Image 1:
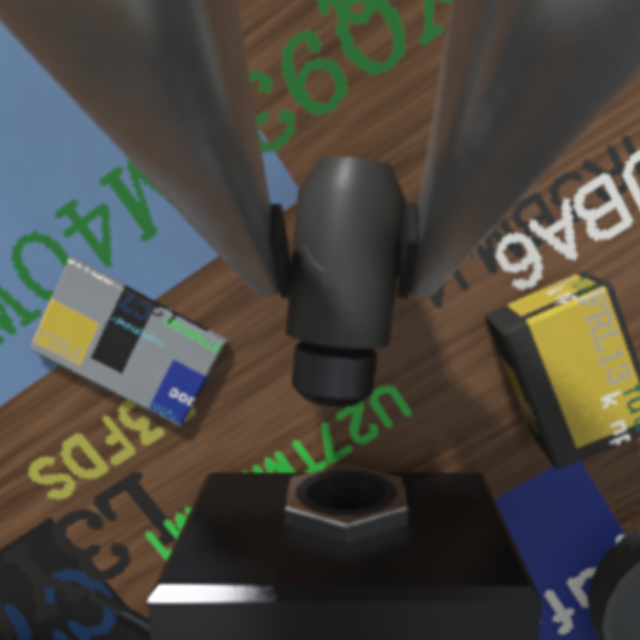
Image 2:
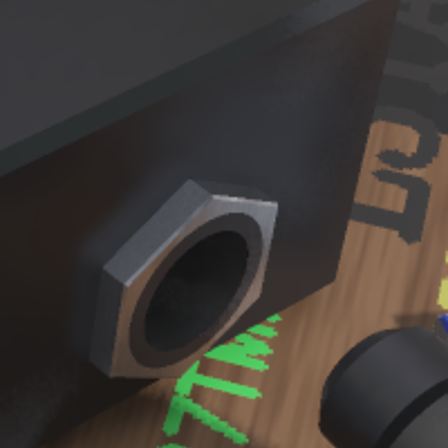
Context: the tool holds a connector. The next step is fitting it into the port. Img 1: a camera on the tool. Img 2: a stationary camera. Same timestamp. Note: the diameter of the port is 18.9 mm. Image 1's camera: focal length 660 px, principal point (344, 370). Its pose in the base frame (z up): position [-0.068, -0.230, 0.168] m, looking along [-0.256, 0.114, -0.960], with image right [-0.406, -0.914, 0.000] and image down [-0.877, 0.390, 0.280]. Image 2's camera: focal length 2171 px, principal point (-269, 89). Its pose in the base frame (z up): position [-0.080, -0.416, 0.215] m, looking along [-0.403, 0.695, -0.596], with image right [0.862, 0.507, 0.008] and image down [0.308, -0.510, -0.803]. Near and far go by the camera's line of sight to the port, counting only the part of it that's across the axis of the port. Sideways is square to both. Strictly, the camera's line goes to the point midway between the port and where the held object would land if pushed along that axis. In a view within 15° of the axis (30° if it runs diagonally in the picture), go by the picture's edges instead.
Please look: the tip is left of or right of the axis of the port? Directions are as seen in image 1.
Left
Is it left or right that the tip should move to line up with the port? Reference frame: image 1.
Right
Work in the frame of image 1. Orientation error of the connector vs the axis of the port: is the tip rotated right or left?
Left
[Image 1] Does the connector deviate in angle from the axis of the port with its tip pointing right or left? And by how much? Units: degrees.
Left, 6°
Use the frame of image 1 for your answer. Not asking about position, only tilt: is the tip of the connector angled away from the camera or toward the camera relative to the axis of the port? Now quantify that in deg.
Toward, 4°
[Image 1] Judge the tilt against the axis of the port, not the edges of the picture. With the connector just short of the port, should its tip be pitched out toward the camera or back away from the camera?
Back away from the camera
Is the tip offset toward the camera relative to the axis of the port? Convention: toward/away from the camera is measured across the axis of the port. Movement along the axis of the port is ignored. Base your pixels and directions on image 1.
Yes
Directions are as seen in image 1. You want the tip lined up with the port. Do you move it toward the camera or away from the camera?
Away
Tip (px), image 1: (331, 399)
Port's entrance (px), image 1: (346, 491)
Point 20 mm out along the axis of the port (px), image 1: (346, 412)
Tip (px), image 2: (362, 369)
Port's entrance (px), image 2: (196, 291)
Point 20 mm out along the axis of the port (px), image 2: (311, 379)
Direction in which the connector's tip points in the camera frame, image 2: [-0.49, -0.58, 0.65]
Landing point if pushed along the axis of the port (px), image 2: (218, 262)
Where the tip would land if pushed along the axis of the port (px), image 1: (331, 497)
